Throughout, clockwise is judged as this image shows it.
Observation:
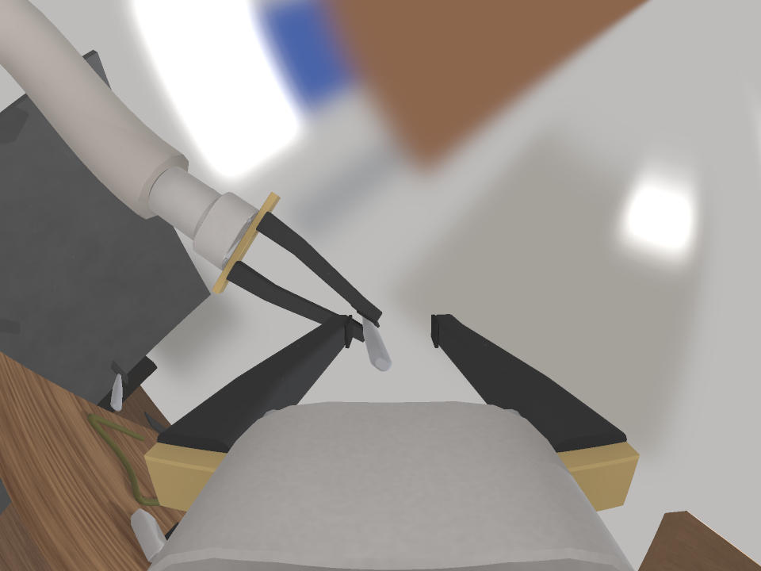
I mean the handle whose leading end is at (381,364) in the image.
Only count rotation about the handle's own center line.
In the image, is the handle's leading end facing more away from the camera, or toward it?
toward
